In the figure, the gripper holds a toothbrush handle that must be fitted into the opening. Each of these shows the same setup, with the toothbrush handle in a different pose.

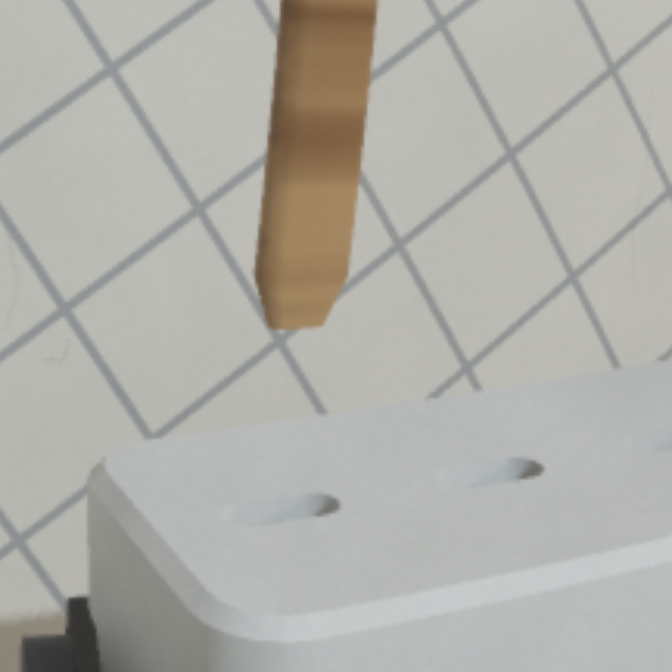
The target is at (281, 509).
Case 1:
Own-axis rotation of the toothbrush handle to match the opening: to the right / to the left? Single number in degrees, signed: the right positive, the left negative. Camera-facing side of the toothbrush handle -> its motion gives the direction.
-10

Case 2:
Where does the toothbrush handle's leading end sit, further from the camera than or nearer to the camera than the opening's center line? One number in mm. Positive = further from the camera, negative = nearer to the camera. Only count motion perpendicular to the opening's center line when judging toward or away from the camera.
4.5

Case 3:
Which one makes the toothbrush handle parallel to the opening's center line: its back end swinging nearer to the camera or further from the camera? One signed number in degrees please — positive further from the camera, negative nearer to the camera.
-2

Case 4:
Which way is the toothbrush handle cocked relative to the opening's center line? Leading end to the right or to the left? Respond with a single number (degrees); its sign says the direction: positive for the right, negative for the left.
-5

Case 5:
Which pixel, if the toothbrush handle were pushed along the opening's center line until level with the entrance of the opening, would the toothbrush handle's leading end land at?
(289, 486)

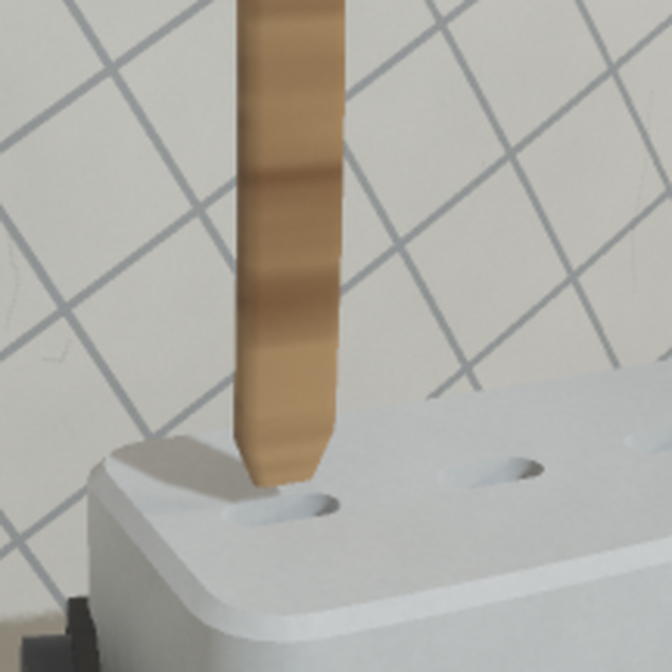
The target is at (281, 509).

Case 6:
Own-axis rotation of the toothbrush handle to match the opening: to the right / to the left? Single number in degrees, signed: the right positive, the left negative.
0

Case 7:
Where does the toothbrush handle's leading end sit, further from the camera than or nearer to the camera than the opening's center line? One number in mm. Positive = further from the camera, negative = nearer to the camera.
0.0

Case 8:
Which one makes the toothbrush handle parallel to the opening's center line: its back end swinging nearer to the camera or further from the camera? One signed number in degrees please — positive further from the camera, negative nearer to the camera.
0

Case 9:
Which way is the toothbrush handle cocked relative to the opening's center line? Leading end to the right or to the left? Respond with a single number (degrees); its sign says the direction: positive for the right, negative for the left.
0

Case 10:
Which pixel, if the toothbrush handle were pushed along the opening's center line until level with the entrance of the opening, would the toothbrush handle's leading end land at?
(281, 509)

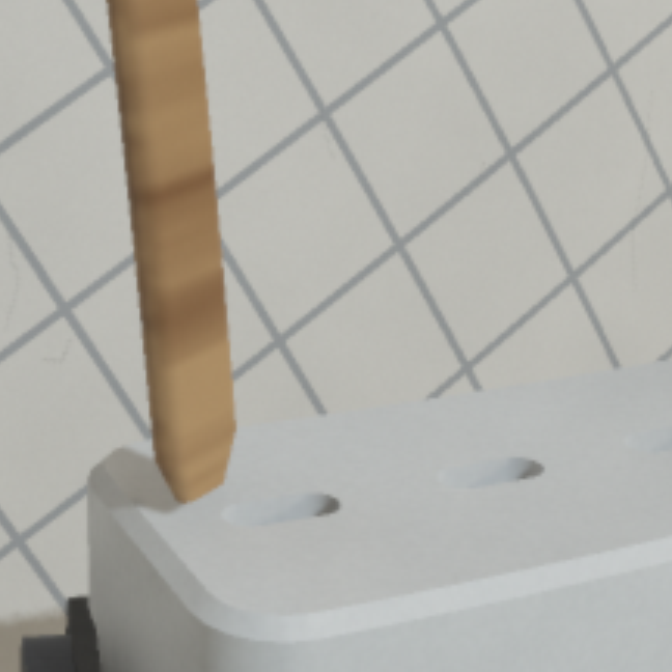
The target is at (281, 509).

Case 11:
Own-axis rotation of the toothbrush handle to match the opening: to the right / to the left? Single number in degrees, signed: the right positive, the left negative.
-30

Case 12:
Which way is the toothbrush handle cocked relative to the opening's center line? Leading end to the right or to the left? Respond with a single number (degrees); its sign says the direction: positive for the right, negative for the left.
5

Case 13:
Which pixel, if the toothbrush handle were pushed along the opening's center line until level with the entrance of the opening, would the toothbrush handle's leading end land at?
(199, 511)

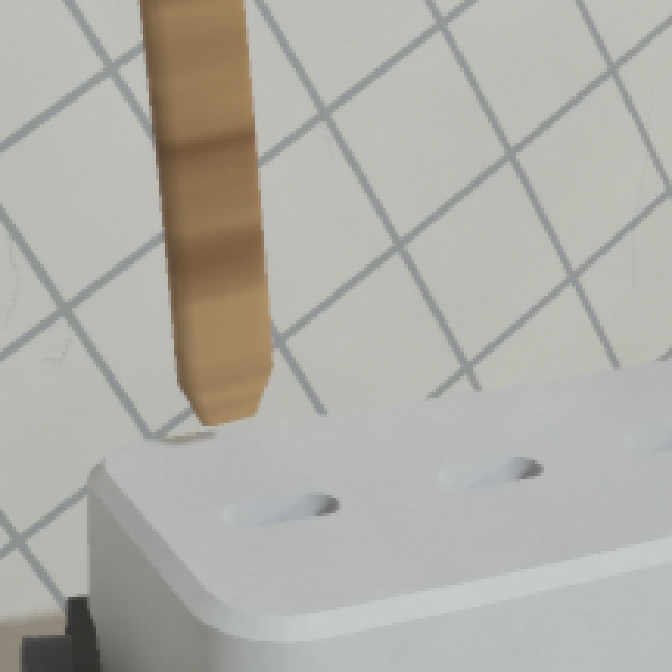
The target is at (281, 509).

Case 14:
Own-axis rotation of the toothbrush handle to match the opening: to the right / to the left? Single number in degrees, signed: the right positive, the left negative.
0

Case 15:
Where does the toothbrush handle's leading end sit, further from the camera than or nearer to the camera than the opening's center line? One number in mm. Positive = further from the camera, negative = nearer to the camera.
10.8

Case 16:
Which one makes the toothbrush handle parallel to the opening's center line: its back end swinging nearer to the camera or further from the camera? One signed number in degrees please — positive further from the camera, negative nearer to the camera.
6

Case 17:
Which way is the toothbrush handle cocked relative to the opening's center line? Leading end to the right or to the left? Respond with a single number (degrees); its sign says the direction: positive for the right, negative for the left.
5

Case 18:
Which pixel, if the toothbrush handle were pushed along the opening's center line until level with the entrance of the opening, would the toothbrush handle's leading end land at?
(228, 454)

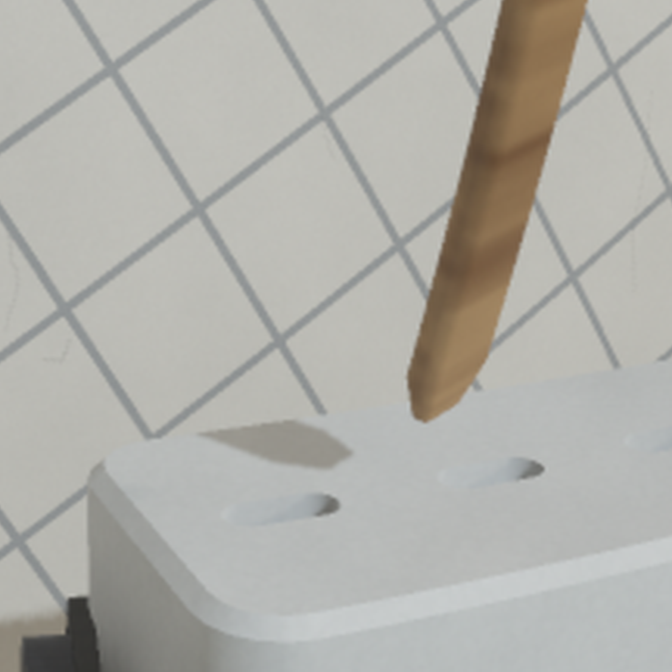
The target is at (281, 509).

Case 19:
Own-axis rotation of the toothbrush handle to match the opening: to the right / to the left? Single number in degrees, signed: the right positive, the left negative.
-23

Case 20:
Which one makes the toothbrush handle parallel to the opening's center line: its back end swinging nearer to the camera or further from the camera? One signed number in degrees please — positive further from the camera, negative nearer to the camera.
19

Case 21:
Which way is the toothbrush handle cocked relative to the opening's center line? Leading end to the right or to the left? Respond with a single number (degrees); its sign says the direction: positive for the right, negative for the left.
-9

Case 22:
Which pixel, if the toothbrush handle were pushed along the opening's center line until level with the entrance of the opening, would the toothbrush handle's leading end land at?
(429, 500)

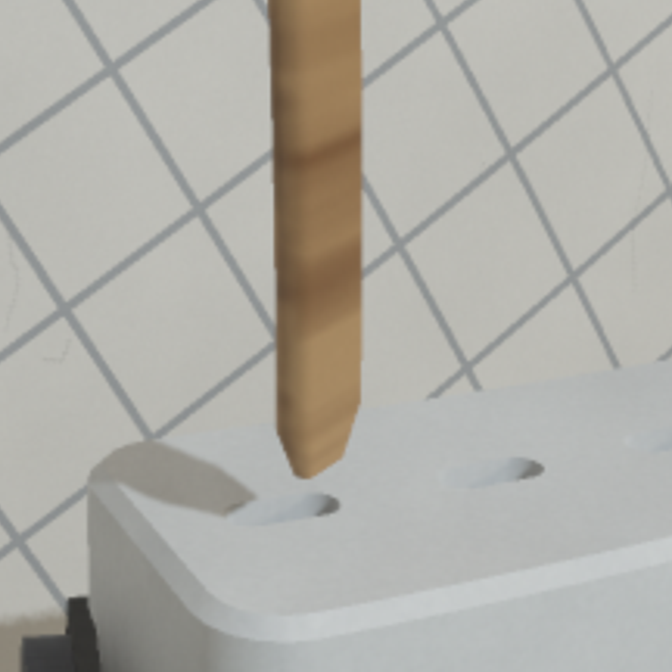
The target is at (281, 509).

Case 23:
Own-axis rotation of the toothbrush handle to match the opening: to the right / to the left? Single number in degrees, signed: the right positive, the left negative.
-28

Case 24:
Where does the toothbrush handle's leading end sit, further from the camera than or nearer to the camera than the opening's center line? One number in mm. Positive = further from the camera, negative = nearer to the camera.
-5.7

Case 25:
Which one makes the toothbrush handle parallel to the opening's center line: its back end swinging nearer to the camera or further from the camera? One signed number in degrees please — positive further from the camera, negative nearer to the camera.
6

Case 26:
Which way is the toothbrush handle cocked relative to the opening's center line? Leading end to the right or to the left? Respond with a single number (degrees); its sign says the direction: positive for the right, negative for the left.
2

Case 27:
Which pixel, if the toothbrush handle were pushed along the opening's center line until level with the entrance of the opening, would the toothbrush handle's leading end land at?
(314, 542)

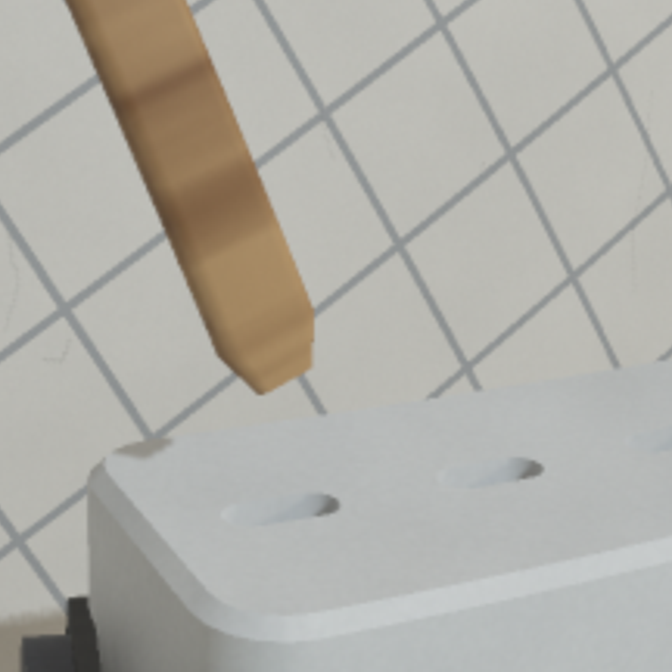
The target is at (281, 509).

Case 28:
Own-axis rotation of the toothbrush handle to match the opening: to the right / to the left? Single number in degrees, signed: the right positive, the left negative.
-2

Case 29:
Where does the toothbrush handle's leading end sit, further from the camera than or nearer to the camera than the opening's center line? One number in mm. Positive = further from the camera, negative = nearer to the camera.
0.2

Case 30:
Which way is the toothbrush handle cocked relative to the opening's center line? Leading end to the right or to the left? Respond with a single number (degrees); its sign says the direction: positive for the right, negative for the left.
22

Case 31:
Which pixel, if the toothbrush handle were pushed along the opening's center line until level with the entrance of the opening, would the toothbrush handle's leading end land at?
(280, 508)

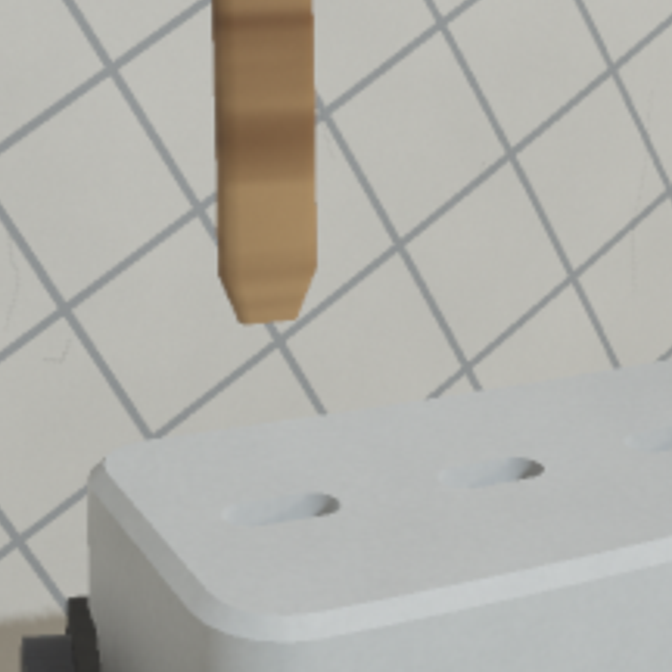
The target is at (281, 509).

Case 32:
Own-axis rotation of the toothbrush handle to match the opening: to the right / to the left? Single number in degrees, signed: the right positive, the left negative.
5

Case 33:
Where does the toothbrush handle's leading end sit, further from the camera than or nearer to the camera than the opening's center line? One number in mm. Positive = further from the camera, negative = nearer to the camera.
10.1

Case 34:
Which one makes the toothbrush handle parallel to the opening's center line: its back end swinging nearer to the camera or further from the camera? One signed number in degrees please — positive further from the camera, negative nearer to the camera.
-3

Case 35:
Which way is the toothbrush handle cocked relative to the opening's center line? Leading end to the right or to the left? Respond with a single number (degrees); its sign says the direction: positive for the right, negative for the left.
1

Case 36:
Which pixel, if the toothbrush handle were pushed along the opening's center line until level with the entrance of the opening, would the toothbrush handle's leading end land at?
(264, 458)
